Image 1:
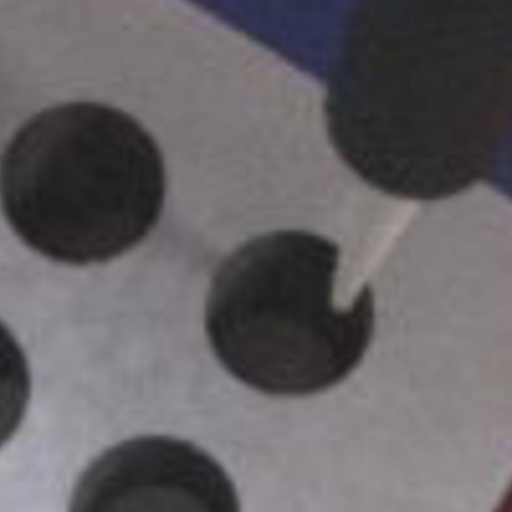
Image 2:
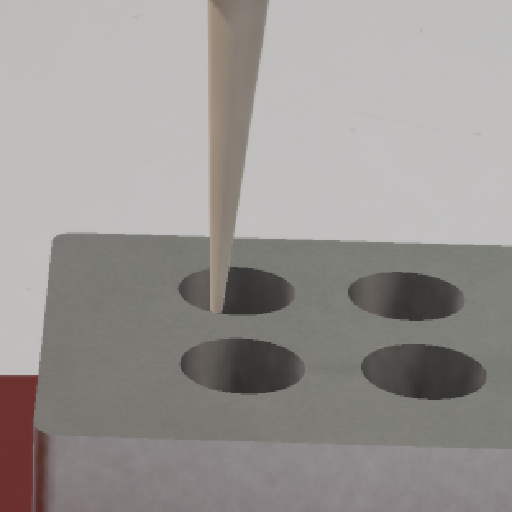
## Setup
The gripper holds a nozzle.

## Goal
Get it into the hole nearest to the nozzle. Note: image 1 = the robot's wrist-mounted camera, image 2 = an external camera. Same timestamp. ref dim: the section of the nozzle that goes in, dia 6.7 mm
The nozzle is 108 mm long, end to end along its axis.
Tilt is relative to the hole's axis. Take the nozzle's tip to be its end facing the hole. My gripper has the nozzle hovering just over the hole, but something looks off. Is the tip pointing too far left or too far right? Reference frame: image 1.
Too far left.
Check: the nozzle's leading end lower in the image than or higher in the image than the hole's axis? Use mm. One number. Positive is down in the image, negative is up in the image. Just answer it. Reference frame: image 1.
0.4
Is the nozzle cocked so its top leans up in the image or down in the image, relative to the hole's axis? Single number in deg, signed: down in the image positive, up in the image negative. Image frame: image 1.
-6.1
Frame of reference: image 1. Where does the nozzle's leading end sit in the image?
(340, 301)
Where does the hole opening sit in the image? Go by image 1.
(289, 313)
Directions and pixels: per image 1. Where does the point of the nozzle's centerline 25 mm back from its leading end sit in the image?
(383, 196)
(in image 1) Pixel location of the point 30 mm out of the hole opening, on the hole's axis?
(311, 235)
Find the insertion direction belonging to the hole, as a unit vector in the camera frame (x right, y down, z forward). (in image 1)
[0.00, 0.36, 0.93]
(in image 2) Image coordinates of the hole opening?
(242, 365)
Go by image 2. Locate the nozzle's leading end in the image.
(216, 309)
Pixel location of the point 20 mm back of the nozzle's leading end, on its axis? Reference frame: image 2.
(228, 146)
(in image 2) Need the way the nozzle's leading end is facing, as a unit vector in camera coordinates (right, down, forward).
[-0.04, 0.88, 0.47]
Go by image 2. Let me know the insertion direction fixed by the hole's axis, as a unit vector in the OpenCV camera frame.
[-0.03, 0.93, 0.36]
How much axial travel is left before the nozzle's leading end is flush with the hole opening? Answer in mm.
7.4 mm
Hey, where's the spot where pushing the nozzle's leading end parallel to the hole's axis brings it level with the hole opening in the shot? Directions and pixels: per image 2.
(213, 371)
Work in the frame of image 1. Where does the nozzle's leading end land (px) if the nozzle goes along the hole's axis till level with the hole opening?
(334, 317)
